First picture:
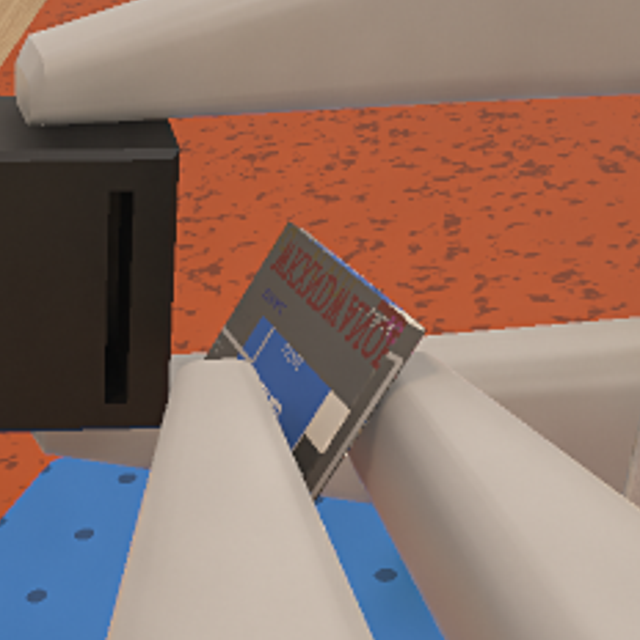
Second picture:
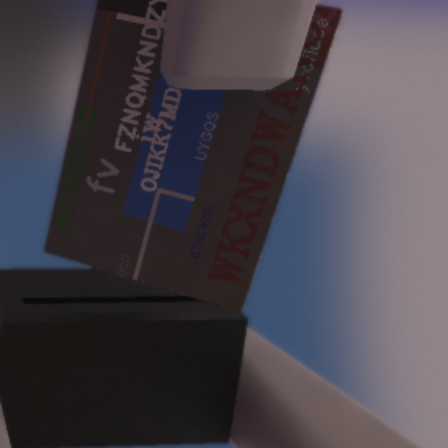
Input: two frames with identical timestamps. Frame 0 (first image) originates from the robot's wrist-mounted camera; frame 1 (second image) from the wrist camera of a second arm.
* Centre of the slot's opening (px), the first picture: (118, 301)
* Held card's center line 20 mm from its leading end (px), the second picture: (187, 106)
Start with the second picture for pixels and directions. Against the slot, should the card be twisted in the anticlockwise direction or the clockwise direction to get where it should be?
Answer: anticlockwise
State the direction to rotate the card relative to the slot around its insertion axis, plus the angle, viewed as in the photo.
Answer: counterclockwise, 30°
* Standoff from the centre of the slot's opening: 0.63 cm
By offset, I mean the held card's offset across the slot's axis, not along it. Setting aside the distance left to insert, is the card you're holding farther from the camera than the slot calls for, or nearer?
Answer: Nearer
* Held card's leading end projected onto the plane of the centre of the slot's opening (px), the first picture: (223, 301)
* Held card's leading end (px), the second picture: (140, 279)
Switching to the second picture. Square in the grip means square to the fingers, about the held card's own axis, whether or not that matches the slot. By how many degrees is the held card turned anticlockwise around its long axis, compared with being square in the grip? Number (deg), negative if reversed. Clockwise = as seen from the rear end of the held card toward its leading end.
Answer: -30
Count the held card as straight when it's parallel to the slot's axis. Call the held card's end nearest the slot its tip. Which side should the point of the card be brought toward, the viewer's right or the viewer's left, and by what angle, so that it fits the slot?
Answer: The viewer's right, 9°
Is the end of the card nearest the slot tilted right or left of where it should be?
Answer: left
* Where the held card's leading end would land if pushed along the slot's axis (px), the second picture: (135, 329)
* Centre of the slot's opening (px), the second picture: (113, 299)
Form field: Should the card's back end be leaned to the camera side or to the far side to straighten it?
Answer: The back end should be leaned 2° to the far side.
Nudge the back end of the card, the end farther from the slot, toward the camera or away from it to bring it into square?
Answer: Away from it
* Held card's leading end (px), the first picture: (233, 328)
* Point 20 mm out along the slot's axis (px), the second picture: (127, 145)
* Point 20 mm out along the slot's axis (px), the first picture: (139, 393)
